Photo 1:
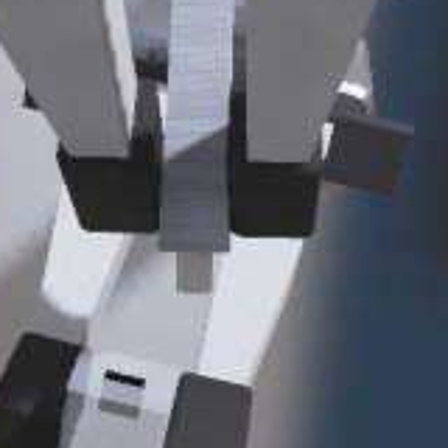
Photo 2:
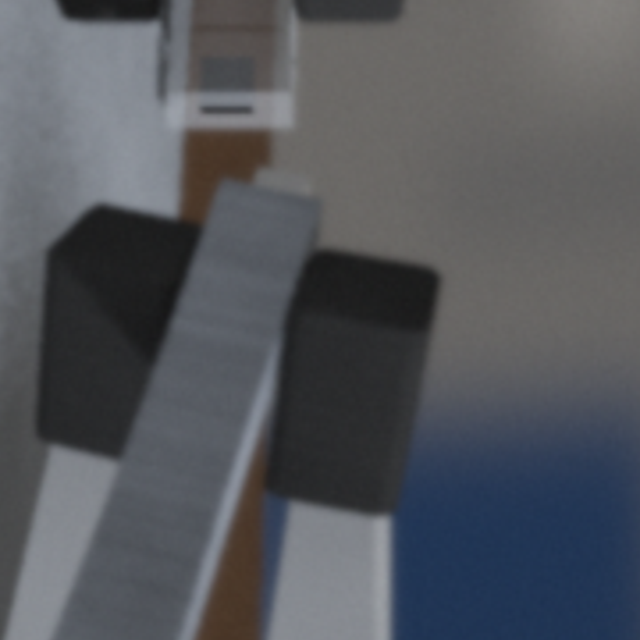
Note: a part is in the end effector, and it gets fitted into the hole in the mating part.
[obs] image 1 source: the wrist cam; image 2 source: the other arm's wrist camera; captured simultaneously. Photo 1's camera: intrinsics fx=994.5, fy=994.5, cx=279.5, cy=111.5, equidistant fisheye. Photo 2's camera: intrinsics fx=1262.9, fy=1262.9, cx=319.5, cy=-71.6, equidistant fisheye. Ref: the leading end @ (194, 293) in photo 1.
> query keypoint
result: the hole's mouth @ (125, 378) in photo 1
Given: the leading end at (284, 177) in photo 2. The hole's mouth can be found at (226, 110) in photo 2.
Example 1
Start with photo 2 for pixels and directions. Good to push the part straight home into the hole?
Not yet. Tilt the part's tail end 13° right and 28° farther from the camera, pivoting on its leading end. Shift the part 5.2 mm left and 8.3 mm farther from the camera. Then guide it straight in.
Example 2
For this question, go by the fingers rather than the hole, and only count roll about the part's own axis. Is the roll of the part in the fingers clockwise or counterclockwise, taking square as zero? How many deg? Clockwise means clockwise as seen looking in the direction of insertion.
Unclear from this view: somewhere between 20° clockwise and 10° counterclockwise. A closer look or another angle would help.
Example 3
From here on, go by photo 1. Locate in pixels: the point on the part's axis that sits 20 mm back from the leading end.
(198, 129)
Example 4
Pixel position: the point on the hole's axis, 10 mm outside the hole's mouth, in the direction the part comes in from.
(138, 311)
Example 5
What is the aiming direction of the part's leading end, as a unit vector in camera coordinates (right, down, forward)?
[-0.02, 0.99, -0.13]
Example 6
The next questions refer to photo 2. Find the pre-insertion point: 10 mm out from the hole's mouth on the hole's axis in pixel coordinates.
(223, 213)
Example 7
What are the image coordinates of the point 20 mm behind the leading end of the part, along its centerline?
(222, 359)
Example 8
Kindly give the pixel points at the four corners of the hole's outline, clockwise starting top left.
(199, 106), (252, 106), (253, 114), (200, 113)
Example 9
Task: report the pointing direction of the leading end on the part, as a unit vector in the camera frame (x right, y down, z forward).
[0.20, -0.52, 0.83]
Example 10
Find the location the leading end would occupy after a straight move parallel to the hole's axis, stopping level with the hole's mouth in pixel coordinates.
(285, 77)
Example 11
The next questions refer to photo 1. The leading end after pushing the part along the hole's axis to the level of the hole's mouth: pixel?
(180, 352)
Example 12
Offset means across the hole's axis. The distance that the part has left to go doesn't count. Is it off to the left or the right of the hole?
right
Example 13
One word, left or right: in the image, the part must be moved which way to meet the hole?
left
